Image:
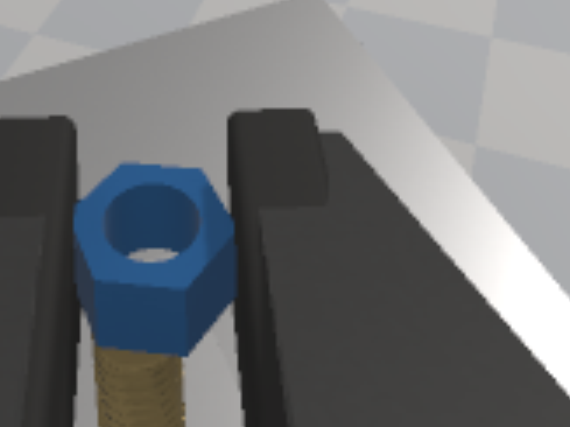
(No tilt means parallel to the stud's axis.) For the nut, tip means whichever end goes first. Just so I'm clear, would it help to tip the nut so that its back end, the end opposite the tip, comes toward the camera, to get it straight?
Yes

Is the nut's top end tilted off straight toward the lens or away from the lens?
Away from the lens, 3.6 degrees.

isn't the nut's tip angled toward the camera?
yes

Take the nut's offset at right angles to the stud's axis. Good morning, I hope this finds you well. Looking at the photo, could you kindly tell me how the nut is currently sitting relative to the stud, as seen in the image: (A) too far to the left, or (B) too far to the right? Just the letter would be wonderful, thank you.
B
